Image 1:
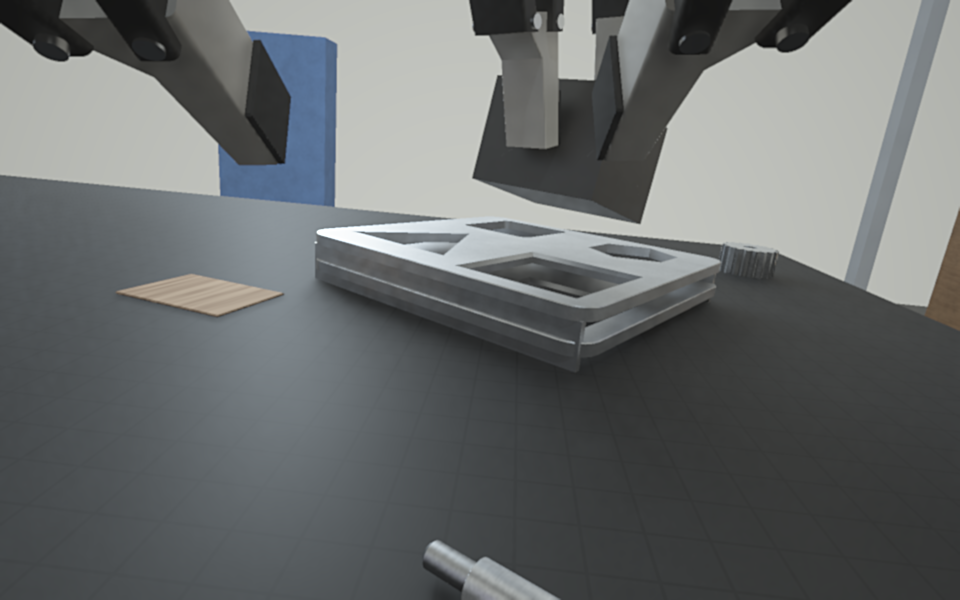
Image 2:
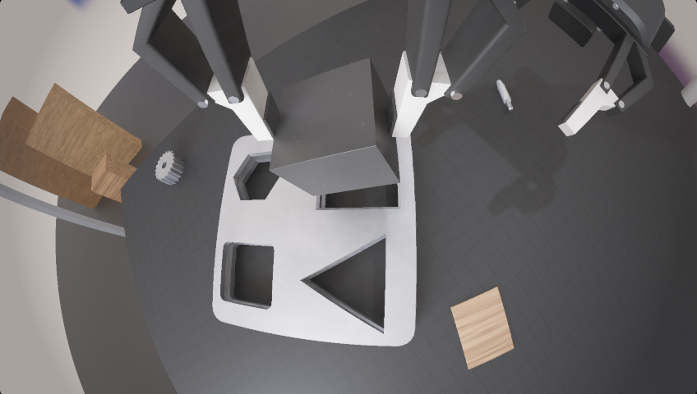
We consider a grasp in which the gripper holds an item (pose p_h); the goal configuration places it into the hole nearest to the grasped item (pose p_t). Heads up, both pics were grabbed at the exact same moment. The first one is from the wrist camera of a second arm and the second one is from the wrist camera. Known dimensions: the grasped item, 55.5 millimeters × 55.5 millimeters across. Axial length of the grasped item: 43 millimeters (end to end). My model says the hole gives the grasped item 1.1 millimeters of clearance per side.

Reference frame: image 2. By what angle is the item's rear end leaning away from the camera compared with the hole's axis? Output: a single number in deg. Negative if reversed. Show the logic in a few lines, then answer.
If it were straight, the item would be seen about 30° from end-on
It's seen about 37° from end-on
Its rear end leans 37 - 30 = 7° further from the camera, so its lower end points nearer to the camera
Answer: 7
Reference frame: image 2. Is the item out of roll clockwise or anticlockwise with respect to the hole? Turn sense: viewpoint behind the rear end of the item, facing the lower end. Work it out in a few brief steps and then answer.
Across its lower end, its midline runs from [315, 157] to [396, 140]
Matched to the hole, that would run from [315, 155] to [396, 141]
So it's rolled about 2° anticlockwise
Answer: anticlockwise
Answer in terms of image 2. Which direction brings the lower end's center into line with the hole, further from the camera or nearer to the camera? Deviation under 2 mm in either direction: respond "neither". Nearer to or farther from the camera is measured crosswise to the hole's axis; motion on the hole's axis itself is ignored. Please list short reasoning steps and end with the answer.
Image 2: lower end at [353, 148], hole at [358, 169]
Image 1: lower end at [558, 202], hole at [551, 271]
Let g be the gap along the axis, d the offset away from image 2's camera, and s the offset to the right in image 2
s ≈ 2.2 mm
In image 2 it looks 13.1 mm out along the axis: 0.42 g + 0.91 d - 0.01 s = 13.1
In image 1 it looks 30.0 mm out along the axis: 0.98 g - 0.04 d - 0.21 s = 30.0
Solving: g = 31.1 mm, d = 0.1 mm
Answer: neither
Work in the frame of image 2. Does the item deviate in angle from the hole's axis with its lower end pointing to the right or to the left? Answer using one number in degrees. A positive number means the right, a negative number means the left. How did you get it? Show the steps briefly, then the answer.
Lower end at [353, 148]
30 mm back along its center line: [331, 123]
If it were straight, that would be at [343, 122]
The difference has a component of 11.5 px to the left
At about 1.89 px/mm, that's 11.5 / 1.89 = 6.1 mm
Its rear end leans asin(6.1 / 30) = 12° that way, so its lower end points to the right
Answer: 12
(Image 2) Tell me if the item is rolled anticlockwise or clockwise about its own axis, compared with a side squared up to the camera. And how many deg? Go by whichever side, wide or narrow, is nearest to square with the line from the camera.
clockwise, 34 deg
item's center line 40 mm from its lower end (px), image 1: [583, 109]
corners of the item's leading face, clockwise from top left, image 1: [471, 178], [591, 200], [640, 224], [535, 203]
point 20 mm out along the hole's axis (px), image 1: [556, 227]
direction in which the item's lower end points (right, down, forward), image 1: [-0.25, 0.96, 0.11]
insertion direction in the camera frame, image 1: [-0.09, 0.96, 0.28]
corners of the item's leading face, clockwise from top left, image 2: [318, 124], [392, 104], [400, 182], [313, 196]
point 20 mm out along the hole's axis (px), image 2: [353, 157]
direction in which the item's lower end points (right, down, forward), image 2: [0.41, 0.30, 0.86]
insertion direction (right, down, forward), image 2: [0.19, 0.29, 0.94]
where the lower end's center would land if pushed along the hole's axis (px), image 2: [360, 168]
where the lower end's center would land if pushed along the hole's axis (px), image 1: [550, 272]
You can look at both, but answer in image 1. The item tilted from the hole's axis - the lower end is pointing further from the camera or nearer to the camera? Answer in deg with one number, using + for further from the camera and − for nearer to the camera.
-11
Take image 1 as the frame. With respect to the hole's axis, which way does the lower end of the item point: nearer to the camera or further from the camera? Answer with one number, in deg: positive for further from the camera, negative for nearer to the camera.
-11
